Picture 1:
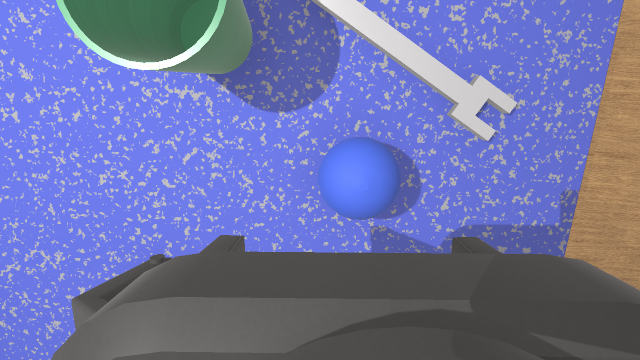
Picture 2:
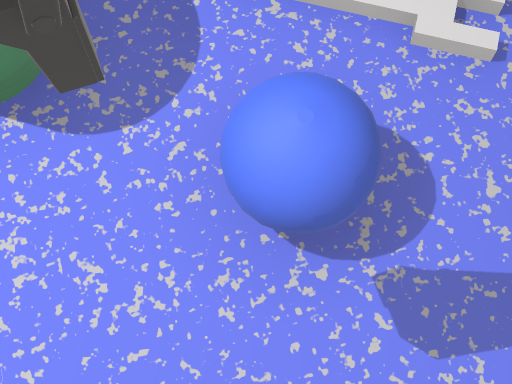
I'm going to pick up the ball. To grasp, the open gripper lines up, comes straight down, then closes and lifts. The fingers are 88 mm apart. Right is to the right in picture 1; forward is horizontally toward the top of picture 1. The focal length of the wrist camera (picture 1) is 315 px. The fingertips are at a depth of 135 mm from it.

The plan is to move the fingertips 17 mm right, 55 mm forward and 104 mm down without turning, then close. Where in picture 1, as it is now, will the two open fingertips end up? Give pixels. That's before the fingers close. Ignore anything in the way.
[301, 118] and [424, 119]

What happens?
The fingers miss it, and close on air.
